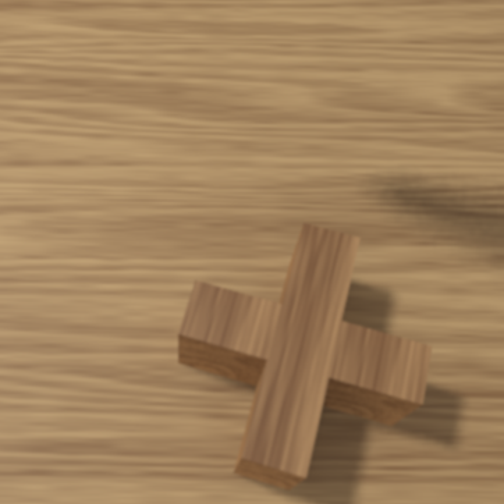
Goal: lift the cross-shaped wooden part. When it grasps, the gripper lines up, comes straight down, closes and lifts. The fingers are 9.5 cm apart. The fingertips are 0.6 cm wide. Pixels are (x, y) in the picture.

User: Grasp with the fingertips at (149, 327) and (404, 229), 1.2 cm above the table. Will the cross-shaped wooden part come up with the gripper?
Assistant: No.
